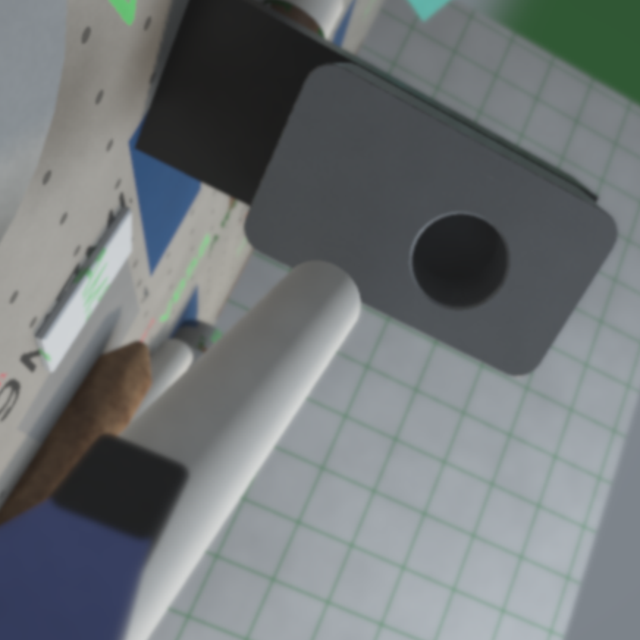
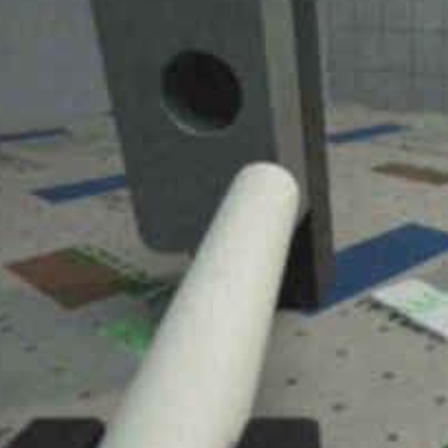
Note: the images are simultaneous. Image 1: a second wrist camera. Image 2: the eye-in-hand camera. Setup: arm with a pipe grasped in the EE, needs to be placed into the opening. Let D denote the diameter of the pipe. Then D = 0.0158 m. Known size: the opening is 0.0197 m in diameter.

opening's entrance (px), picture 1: [459, 262]
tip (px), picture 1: [320, 300]
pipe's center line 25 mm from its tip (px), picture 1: [277, 352]
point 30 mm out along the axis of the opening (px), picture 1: [467, 307]
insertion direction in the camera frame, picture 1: [0.00, -0.37, 0.93]
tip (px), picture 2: [265, 194]
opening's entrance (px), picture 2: [200, 93]
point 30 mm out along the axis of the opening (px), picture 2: [144, 112]
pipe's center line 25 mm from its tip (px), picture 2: [248, 241]
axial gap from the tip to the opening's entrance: 12 mm
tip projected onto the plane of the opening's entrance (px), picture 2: [277, 181]
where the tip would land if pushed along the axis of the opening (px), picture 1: [327, 283]
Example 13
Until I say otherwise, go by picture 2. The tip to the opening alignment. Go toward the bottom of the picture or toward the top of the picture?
up
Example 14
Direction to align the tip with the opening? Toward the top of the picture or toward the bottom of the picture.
up
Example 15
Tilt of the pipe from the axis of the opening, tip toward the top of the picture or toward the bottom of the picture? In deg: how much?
6.9° up
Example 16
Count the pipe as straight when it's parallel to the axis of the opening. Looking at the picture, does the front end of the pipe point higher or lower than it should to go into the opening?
higher
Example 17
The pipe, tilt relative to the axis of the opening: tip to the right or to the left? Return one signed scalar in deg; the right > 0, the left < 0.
-6.3
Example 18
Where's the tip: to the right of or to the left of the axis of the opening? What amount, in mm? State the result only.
17 mm right
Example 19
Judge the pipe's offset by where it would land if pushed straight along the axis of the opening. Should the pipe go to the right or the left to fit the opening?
It should go to the left.
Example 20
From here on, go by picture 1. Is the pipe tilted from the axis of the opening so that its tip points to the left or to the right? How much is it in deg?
8.6° right
